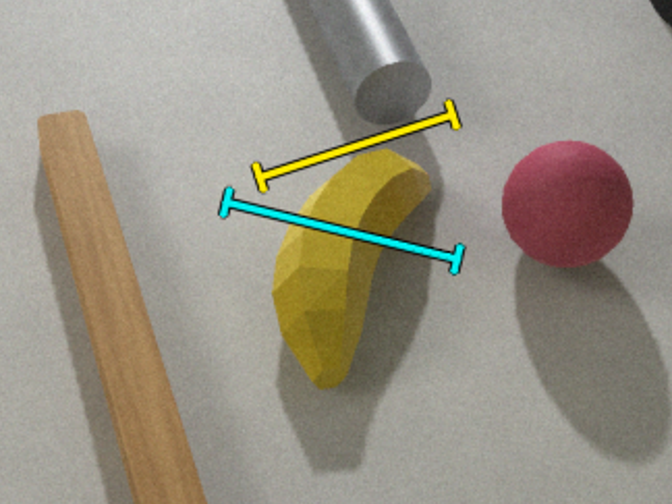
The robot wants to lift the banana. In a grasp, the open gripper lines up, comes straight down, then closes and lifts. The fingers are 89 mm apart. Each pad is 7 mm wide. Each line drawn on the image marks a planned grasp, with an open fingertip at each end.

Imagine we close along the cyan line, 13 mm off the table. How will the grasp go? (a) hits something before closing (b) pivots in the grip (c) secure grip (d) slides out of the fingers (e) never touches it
c
